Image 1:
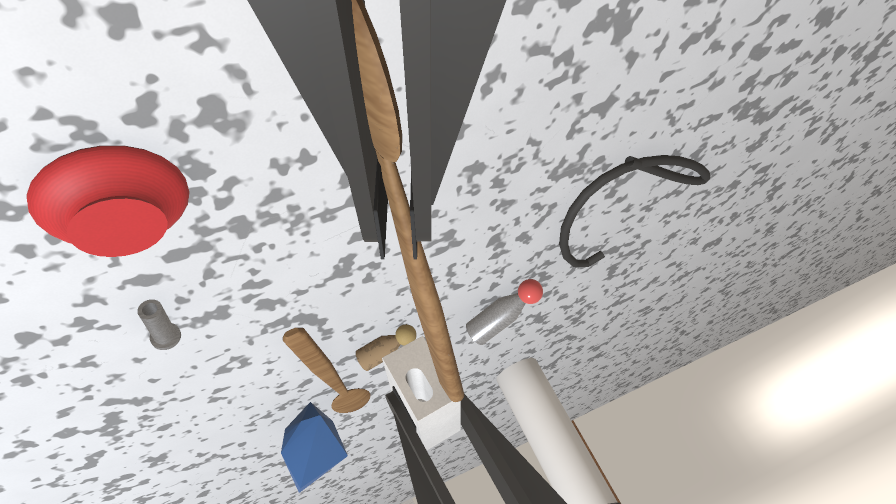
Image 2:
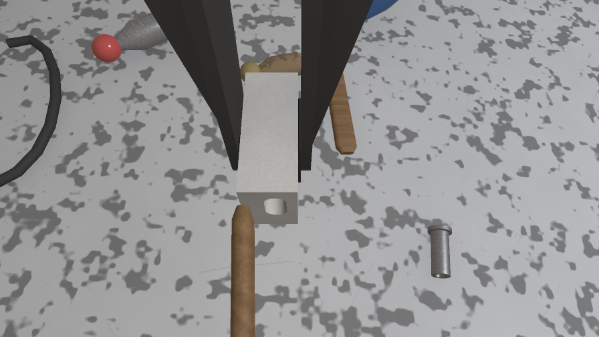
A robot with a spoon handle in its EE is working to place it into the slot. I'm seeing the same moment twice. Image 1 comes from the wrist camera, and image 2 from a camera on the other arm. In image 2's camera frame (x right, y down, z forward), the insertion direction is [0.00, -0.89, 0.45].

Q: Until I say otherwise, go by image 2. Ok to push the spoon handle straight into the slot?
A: Not yet. Swing the spoon handle's rear end 3.2° to the left and 10.1° toward the viewer, pivoting on its leading end. Shift the spoon handle 9.5 mm to the right and 9.2 mm away from the viewer. Then push it straight in.

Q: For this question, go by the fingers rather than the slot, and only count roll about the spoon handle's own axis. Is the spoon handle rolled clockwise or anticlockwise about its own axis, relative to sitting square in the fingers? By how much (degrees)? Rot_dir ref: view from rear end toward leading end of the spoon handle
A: 28.9° anticlockwise
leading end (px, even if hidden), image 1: (453, 392)
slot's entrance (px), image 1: (419, 384)
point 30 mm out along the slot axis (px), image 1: (413, 352)
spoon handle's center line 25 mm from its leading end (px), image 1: (442, 357)
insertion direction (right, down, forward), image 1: [0.02, 0.54, 0.84]
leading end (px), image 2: (243, 207)
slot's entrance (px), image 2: (275, 207)
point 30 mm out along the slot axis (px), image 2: (272, 308)
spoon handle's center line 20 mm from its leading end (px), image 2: (243, 281)
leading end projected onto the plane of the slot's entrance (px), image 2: (244, 194)
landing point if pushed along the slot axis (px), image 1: (453, 396)

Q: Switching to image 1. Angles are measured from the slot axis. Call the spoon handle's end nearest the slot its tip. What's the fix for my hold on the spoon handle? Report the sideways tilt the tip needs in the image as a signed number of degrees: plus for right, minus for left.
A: -6.3°

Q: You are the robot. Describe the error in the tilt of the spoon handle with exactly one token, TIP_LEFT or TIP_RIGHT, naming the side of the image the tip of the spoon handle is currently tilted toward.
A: TIP_RIGHT
